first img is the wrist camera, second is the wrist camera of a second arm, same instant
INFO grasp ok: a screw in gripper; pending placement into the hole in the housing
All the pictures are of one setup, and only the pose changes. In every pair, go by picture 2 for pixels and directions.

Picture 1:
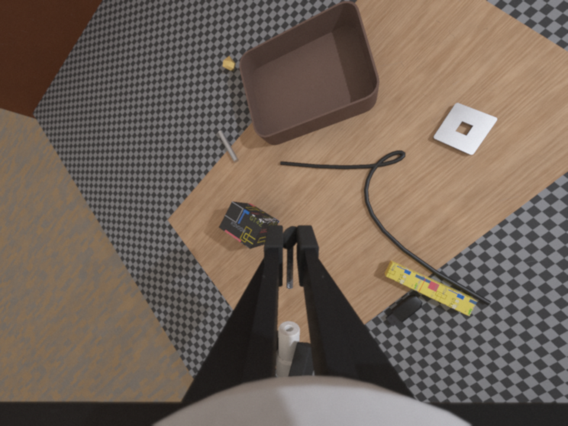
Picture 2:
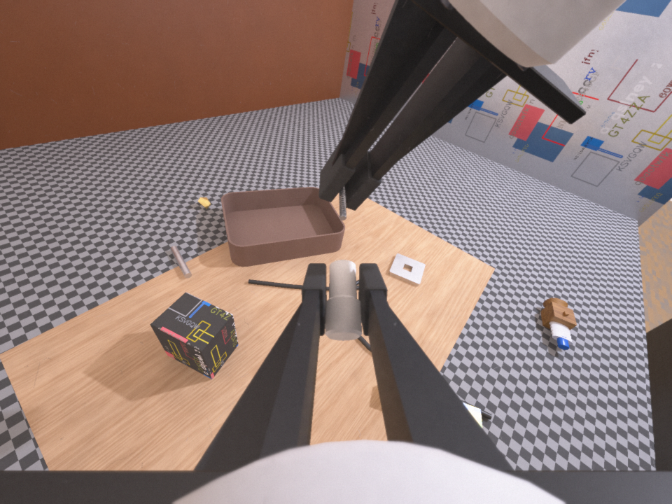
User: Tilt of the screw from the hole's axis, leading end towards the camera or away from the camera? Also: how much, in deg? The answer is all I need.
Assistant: towards, 2°
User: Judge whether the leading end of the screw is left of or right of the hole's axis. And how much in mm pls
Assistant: right, 0.7 mm
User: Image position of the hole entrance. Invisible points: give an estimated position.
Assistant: (342, 265)

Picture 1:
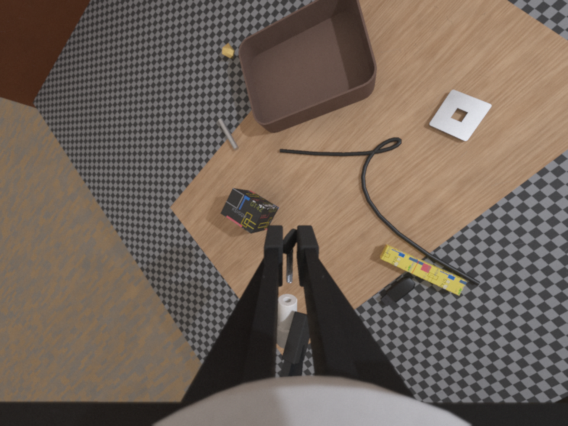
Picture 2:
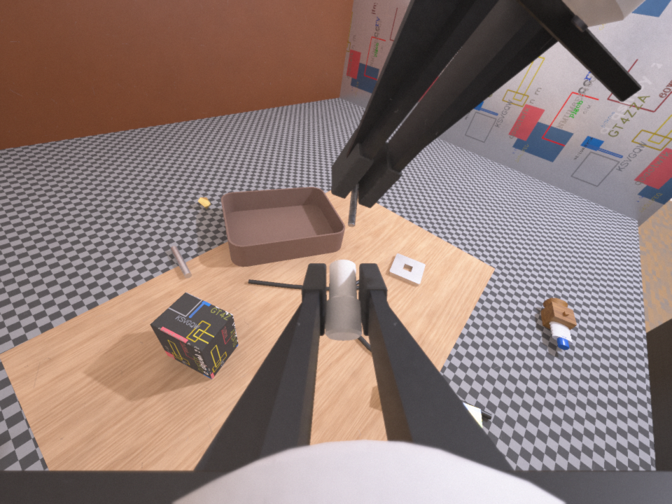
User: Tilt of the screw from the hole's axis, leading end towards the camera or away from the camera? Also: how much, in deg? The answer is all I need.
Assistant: away, 12°
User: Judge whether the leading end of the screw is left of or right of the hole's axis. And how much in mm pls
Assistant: right, 5.0 mm
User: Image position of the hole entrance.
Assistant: (342, 265)

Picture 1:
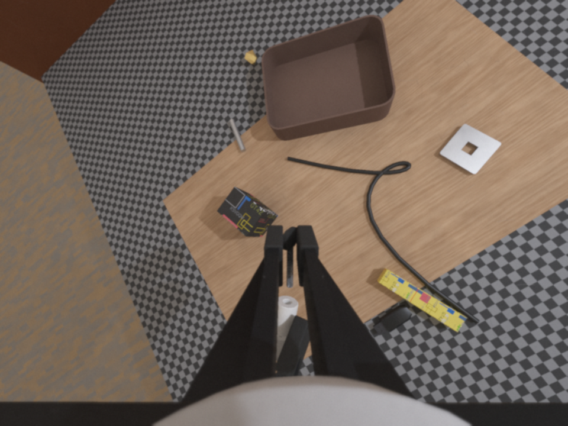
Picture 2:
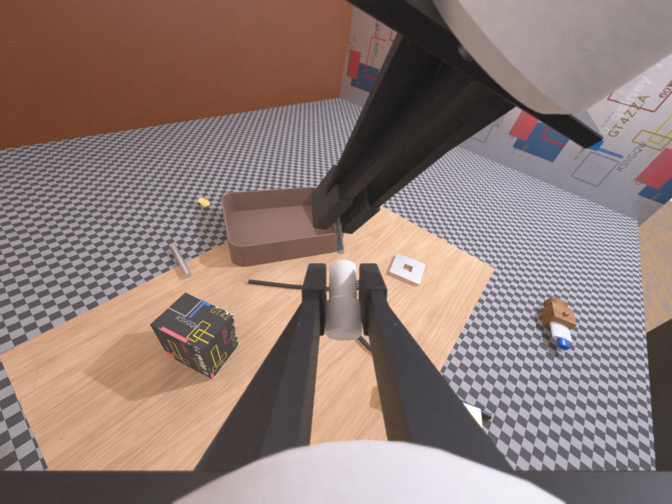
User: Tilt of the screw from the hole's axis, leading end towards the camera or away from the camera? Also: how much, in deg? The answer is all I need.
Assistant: away, 9°
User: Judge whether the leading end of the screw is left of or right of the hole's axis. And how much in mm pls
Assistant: left, 0.9 mm
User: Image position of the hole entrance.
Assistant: (342, 265)

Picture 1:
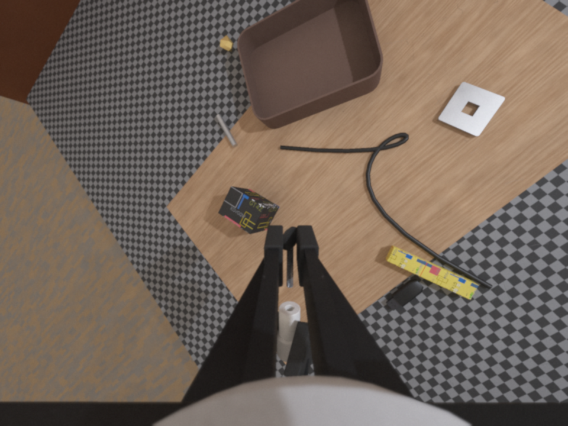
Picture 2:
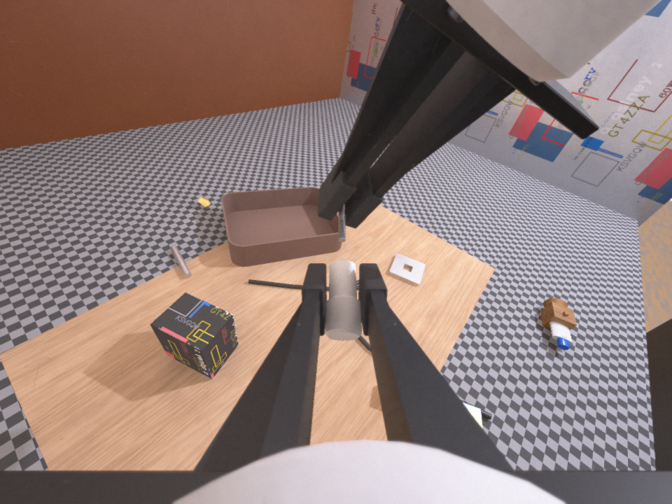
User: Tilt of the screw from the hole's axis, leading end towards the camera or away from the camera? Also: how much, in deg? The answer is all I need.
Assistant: 0°
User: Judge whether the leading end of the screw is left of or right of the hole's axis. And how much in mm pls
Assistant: 0.0 mm
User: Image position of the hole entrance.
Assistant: (342, 265)

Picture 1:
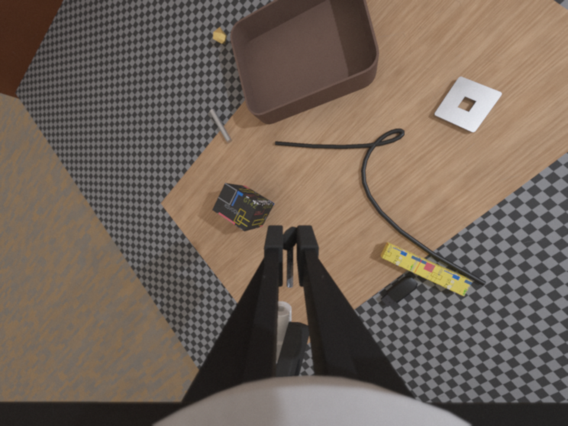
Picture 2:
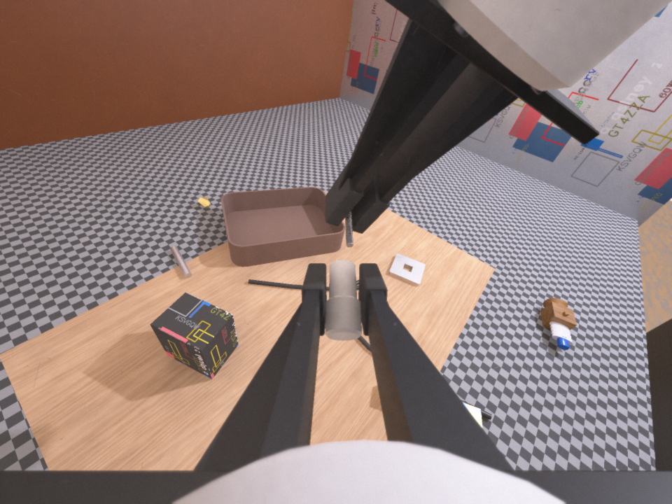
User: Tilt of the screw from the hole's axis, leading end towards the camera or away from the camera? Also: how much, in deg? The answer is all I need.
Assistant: towards, 1°
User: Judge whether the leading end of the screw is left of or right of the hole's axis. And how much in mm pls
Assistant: right, 3.9 mm
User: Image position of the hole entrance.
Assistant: (342, 265)

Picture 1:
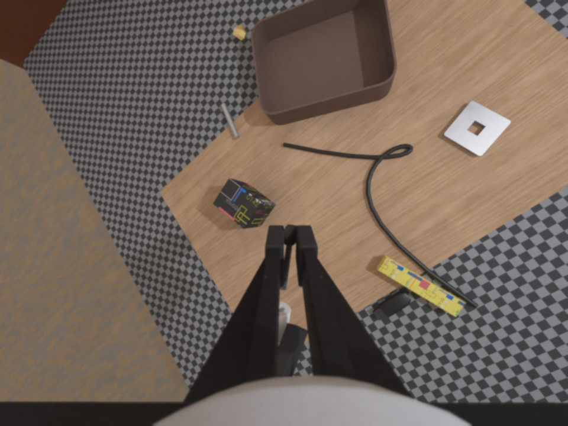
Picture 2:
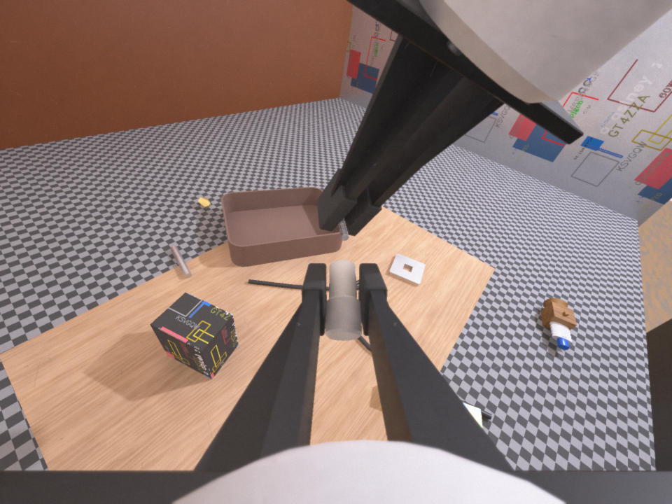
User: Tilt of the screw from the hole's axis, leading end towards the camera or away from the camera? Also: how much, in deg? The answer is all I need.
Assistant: towards, 17°
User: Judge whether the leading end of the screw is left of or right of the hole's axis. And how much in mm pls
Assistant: right, 1.6 mm
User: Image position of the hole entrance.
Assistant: (342, 265)
